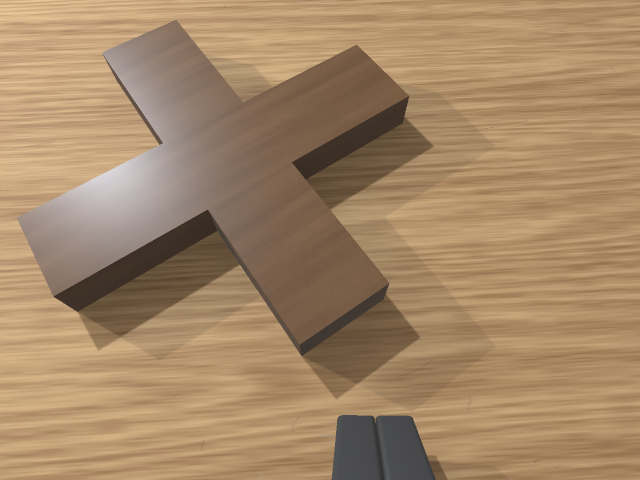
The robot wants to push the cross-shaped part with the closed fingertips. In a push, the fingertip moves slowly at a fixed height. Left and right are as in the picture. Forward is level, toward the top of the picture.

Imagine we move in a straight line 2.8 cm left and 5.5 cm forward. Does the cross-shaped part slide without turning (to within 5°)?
Yes.

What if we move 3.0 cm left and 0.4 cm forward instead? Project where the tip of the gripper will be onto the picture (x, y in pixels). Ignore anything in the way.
[256, 417]

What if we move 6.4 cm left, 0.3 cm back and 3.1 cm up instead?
[55, 445]
